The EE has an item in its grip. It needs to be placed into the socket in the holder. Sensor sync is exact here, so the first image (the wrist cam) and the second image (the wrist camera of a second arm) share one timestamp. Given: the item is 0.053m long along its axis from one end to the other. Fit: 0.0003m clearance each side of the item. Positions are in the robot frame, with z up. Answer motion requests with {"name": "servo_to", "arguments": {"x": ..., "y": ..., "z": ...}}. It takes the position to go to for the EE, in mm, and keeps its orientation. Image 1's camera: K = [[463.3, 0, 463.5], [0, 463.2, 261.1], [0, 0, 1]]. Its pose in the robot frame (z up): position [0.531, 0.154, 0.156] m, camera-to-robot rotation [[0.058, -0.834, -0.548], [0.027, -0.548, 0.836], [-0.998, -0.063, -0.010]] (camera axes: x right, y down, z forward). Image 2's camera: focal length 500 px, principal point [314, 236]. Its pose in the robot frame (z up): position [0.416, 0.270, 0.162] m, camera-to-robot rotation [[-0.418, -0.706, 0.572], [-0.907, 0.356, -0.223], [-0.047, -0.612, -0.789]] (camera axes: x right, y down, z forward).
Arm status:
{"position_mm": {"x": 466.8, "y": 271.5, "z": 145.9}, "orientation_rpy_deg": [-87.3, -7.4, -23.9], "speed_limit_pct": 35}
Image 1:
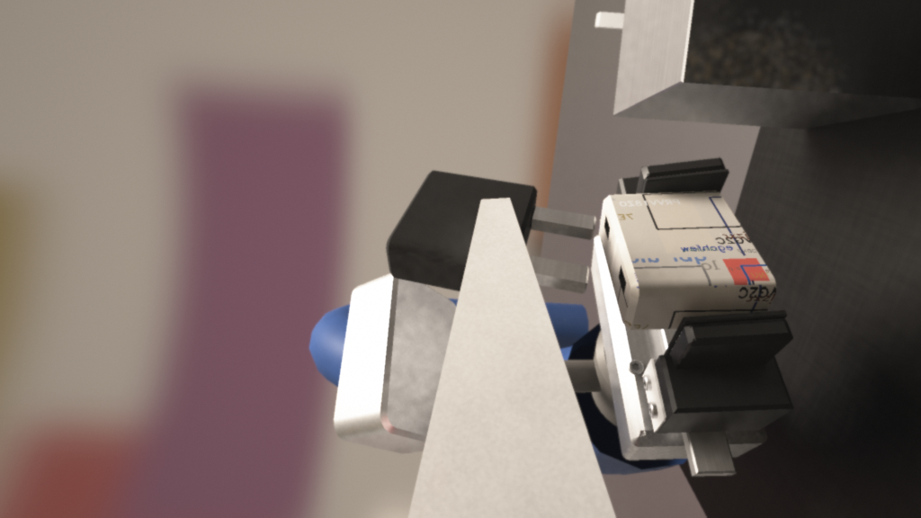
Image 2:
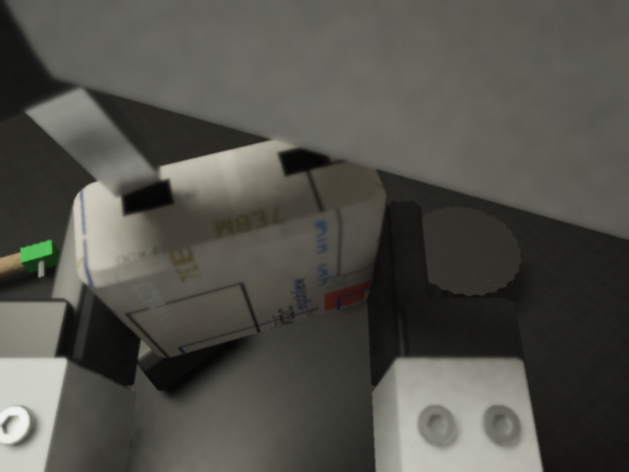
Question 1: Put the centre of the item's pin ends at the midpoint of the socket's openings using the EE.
{"name": "servo_to", "arguments": {"x": 467.7, "y": 271.3, "z": 139.8}}
